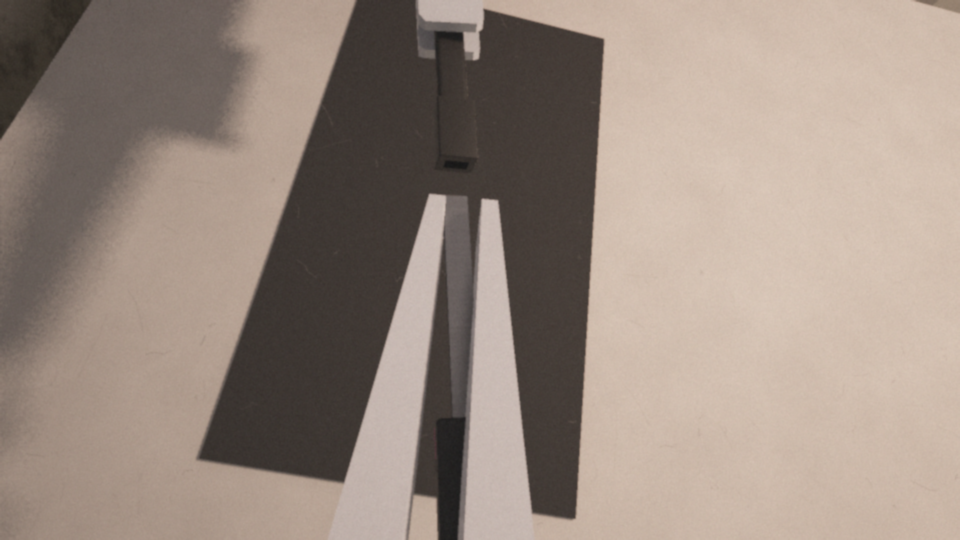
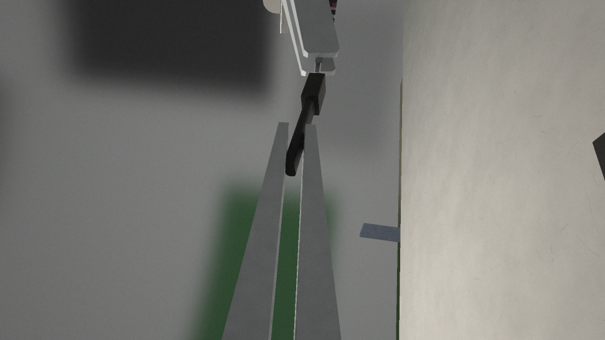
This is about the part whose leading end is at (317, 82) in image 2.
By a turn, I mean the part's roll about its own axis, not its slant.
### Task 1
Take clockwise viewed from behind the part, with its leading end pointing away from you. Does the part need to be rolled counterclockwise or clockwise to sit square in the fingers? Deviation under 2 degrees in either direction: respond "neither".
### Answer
Clockwise
